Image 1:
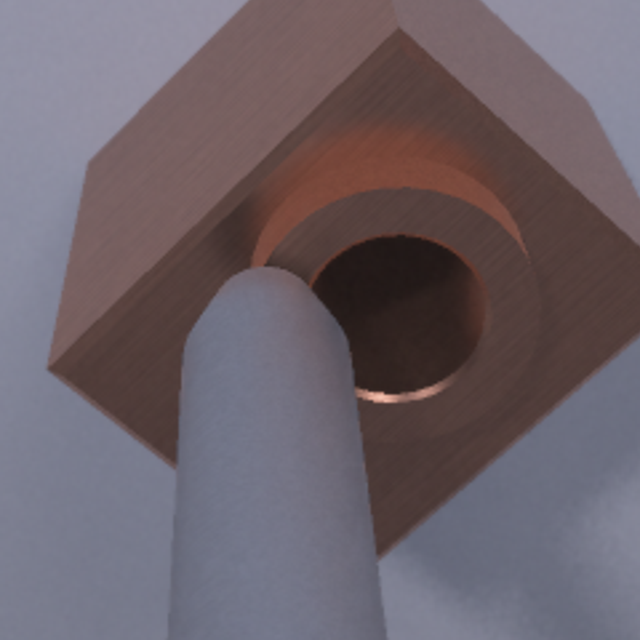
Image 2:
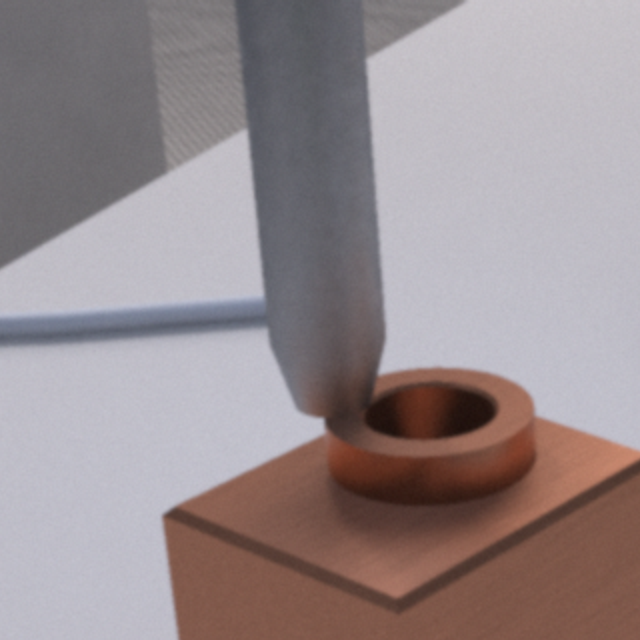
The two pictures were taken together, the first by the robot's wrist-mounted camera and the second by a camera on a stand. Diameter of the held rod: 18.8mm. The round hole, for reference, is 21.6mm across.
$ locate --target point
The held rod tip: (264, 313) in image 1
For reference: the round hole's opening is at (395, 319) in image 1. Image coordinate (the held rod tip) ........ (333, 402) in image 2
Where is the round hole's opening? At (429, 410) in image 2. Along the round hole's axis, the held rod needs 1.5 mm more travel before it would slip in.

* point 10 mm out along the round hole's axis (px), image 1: (403, 363)
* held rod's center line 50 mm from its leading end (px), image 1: (275, 589)
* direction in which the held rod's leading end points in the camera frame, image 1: [-0.01, -0.35, 0.94]
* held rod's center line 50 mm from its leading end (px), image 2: (307, 106)
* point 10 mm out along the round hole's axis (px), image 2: (425, 354)
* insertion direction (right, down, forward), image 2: [0.00, 0.88, 0.48]
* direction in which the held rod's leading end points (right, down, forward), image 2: [0.00, 0.88, 0.48]
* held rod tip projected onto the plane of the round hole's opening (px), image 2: (334, 410)
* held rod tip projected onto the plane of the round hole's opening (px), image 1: (264, 307)

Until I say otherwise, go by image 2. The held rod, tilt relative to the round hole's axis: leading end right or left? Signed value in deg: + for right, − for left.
0

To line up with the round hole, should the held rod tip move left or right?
right

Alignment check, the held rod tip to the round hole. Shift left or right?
right

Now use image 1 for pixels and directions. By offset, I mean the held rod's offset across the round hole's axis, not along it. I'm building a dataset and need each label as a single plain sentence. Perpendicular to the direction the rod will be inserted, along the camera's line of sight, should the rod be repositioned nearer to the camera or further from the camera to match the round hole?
It should be repositioned further from the camera.

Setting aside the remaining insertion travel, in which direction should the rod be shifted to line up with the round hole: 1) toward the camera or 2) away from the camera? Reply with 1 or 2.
2
